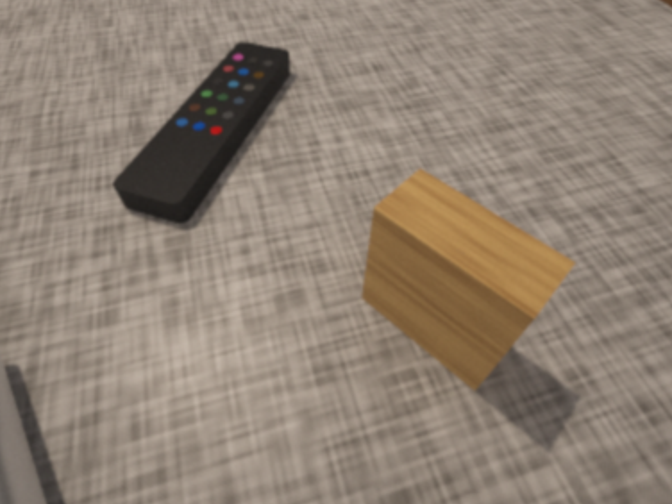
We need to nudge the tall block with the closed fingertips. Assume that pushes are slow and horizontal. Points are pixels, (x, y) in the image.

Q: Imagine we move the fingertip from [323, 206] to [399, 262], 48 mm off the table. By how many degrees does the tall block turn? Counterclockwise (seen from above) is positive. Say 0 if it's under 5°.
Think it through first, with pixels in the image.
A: In the image, it goes mostly right.
The center of mass is at [448, 283]. Projected to the push's height, it's at [455, 267].
The push's line passes below the center of mass.
Pushing right, below the center of mass, turns it counterclockwise.
Answer: 6
